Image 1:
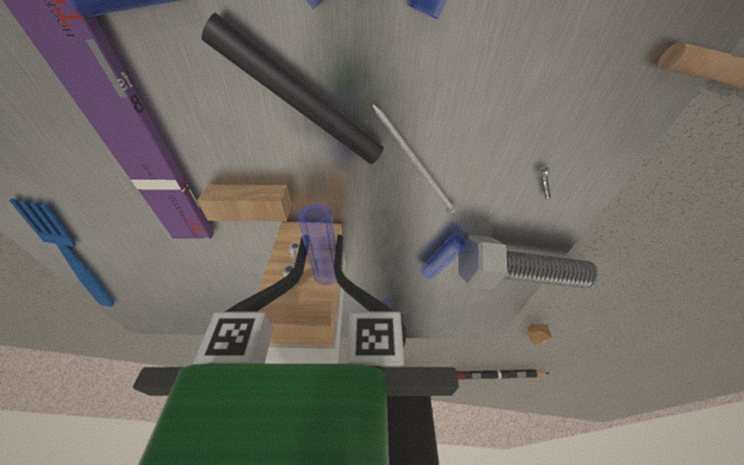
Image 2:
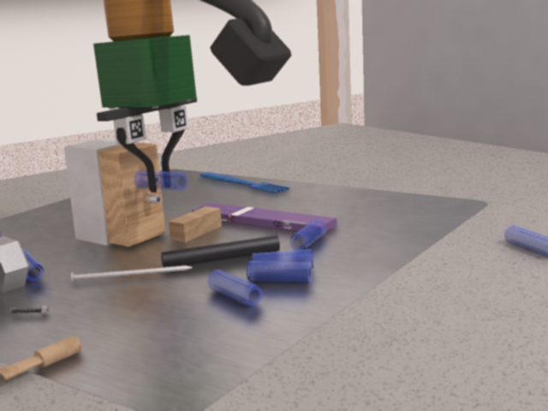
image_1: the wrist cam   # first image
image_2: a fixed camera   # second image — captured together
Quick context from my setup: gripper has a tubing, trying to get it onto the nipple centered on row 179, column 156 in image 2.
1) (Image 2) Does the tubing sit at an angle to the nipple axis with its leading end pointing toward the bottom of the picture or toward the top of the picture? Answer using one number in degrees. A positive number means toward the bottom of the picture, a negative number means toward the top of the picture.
4
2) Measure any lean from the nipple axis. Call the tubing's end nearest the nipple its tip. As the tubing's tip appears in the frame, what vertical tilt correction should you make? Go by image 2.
Tip tilted up
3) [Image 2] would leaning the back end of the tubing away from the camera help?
no
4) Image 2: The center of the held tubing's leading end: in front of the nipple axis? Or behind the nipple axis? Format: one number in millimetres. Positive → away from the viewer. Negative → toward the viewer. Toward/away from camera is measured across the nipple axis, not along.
-19.6
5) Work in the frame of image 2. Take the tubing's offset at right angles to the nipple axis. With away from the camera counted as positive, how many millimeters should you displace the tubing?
19.6 mm
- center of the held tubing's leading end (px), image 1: [326, 274]
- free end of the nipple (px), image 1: [289, 268]
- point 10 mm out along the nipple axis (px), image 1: [286, 255]
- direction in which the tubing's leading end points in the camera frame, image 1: [0.00, 0.68, 0.74]
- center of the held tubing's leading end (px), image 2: [139, 179]
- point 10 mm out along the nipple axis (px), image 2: [166, 180]
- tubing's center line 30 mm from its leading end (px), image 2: [171, 181]
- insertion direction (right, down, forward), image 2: [-0.81, -0.11, 0.58]
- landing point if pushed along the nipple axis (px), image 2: [137, 179]
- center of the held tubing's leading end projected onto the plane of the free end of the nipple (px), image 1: [327, 277]
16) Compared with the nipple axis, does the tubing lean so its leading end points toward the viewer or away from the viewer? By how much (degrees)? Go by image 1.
away, 2 degrees
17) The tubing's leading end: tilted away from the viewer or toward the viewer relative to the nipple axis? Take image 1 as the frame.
away
